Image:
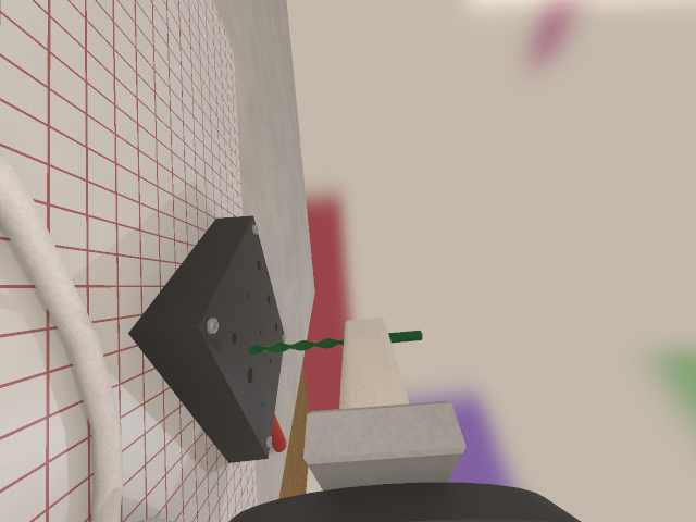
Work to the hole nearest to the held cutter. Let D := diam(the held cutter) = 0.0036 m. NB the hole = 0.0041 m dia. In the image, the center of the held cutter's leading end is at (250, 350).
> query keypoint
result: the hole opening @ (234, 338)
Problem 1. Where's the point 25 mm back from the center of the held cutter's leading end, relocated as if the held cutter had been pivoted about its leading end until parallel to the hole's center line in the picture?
(317, 344)

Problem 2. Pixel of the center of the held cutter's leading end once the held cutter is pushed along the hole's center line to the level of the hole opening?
(230, 351)

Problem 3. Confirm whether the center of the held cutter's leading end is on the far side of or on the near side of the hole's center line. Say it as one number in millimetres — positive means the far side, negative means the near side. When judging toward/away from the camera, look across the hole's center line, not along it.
-3.3

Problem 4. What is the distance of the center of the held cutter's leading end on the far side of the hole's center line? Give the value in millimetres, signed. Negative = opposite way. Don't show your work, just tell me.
-3.3

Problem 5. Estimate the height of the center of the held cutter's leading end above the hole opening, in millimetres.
7.3 mm

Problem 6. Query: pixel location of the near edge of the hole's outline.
(232, 338)

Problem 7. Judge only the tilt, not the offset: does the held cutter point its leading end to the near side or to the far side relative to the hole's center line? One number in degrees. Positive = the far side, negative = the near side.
5

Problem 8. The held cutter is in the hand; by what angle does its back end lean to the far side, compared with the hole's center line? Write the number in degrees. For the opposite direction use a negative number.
-5

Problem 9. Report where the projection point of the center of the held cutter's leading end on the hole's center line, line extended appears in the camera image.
(253, 336)
